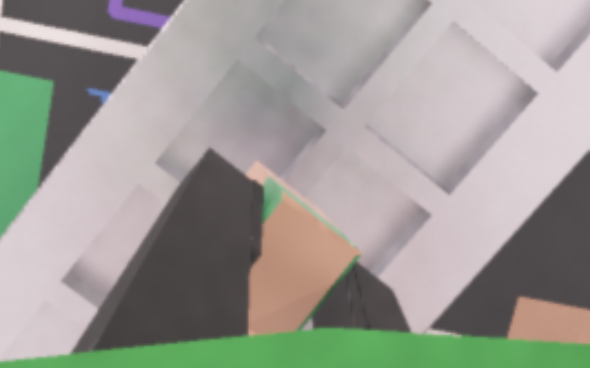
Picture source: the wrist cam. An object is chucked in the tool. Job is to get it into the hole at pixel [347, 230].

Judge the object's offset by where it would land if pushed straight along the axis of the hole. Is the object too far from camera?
No
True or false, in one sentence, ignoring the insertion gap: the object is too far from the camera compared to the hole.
False, it is not too far from the camera.
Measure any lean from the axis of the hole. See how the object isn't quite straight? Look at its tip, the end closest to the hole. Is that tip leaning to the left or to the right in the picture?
Left
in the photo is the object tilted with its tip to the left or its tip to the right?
left
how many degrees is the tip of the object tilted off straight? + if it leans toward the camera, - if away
-6°
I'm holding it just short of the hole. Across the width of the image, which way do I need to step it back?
To the right.
